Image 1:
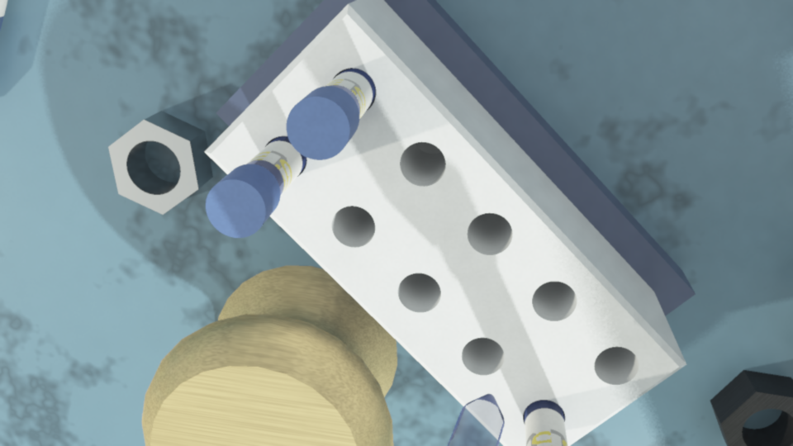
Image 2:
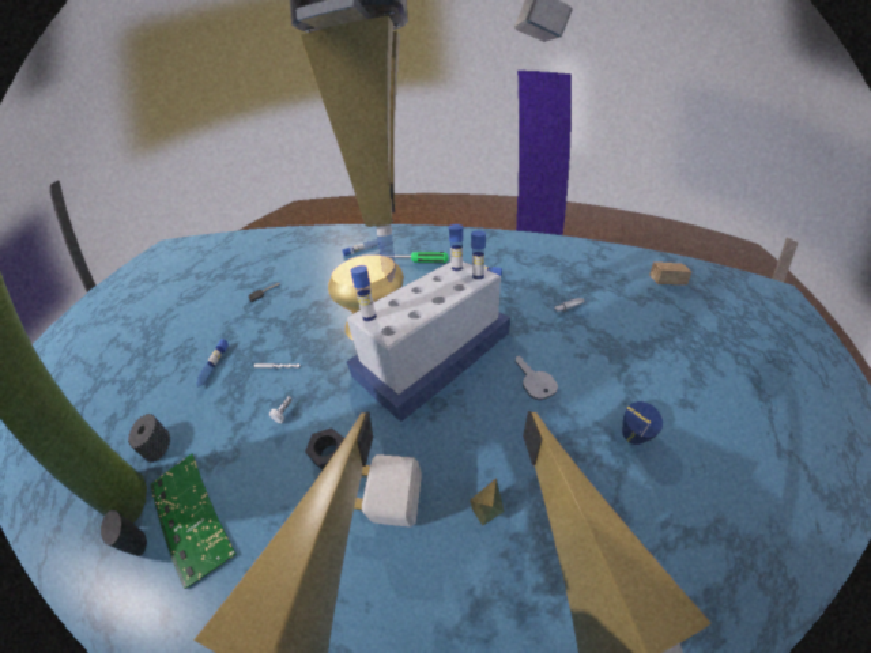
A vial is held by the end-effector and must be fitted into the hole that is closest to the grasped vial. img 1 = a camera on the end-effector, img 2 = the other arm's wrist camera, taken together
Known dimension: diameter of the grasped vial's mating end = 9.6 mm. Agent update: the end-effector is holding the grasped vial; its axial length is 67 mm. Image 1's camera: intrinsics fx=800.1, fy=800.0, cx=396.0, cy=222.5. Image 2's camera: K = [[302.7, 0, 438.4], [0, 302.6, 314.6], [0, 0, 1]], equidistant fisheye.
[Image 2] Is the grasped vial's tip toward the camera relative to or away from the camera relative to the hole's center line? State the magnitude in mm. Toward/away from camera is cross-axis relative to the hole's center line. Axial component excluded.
1.7 mm toward
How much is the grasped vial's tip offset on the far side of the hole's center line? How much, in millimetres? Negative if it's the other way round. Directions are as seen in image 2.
-1.7
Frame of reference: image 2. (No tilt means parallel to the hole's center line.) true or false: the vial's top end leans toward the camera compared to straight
false
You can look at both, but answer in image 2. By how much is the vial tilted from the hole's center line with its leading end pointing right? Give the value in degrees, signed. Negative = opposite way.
-2
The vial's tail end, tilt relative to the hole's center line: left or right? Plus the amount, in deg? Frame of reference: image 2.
2° right
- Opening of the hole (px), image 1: (482,356)
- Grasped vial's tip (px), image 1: (489,398)
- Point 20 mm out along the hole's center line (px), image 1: (481,400)
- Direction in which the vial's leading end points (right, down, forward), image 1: [0.29, -0.33, 0.90]
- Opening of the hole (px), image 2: (394,302)
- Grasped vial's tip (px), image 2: (390,281)
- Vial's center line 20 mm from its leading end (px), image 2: (387,253)
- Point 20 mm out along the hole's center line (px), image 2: (390,278)
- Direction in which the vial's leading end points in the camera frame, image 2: [0.07, 0.90, 0.44]
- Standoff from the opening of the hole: 18.6 mm
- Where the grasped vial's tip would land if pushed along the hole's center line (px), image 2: (394,304)
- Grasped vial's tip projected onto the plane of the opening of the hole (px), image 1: (490,357)
